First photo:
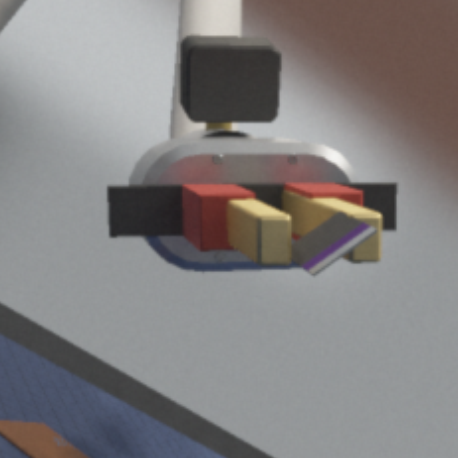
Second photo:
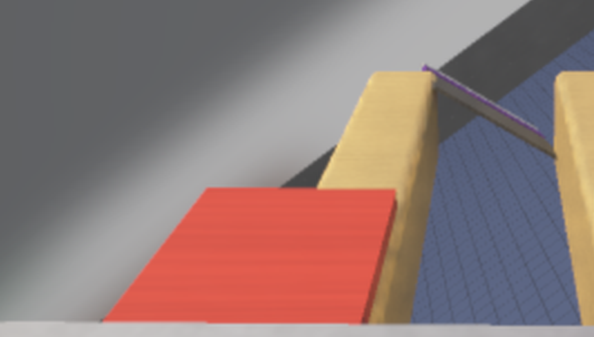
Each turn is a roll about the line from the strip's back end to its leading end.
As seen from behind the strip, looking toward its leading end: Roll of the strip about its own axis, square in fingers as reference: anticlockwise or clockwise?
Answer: clockwise
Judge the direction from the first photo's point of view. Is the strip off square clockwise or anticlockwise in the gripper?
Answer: anticlockwise
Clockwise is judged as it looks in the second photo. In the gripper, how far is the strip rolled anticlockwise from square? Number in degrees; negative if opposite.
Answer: -31
